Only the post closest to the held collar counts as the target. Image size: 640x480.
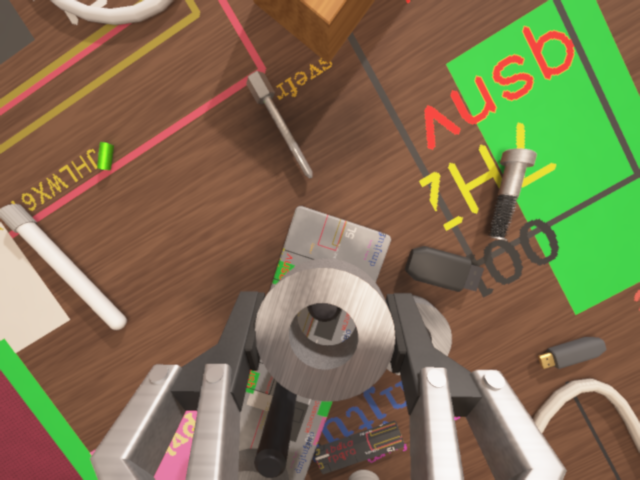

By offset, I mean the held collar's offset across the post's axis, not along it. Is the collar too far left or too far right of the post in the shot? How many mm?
Right, 1 mm
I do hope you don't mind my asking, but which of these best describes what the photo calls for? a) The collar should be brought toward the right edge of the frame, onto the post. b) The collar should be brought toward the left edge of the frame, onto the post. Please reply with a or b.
b
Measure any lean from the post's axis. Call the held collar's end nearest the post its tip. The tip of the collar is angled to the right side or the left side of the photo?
It is angled to the right side.
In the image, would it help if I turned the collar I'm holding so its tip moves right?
No
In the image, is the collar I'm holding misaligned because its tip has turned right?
Yes
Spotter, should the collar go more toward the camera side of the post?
Yes
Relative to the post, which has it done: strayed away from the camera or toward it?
away
